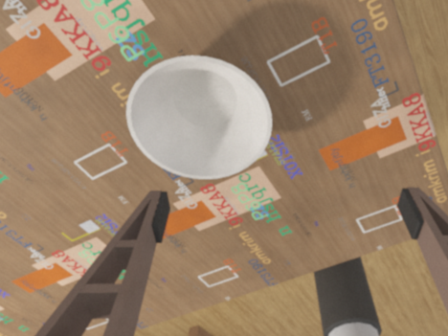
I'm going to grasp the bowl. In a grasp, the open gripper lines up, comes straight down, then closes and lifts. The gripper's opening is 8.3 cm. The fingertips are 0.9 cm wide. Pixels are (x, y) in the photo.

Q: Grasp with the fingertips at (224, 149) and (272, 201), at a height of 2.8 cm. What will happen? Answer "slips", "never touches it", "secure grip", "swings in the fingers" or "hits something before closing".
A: swings in the fingers
